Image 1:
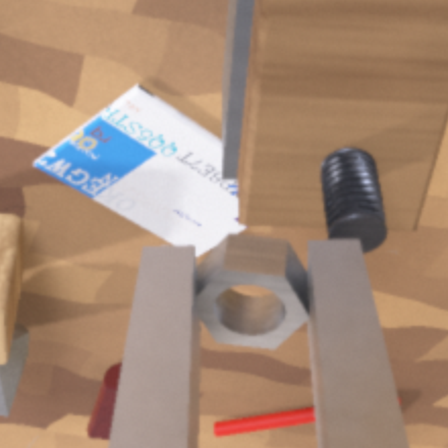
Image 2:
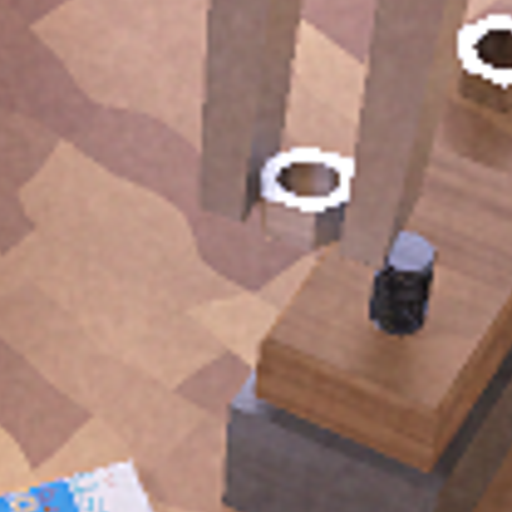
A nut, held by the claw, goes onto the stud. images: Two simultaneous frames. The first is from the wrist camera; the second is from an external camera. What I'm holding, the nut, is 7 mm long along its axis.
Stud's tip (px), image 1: (358, 236)
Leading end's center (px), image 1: (254, 271)
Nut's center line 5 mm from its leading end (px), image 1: (250, 300)
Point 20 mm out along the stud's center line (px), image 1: (377, 369)
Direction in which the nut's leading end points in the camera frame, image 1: [0.07, -0.58, 0.81]
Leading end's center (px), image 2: (308, 219)
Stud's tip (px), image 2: (407, 251)
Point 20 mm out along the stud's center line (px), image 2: (423, 146)
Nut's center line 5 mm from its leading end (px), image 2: (309, 189)
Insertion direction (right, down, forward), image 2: [-0.02, 0.77, 0.64]
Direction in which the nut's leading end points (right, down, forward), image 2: [0.03, 0.85, 0.52]
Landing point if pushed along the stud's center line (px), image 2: (306, 233)
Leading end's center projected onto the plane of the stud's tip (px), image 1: (253, 254)
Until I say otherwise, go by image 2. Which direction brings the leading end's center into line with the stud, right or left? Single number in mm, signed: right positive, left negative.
13.8
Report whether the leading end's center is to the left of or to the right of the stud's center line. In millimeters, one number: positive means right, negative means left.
-13.8
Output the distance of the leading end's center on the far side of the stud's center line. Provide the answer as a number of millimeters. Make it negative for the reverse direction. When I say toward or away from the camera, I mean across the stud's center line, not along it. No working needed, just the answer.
0.4
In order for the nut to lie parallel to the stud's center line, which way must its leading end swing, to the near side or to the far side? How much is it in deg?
8 deg to the far side
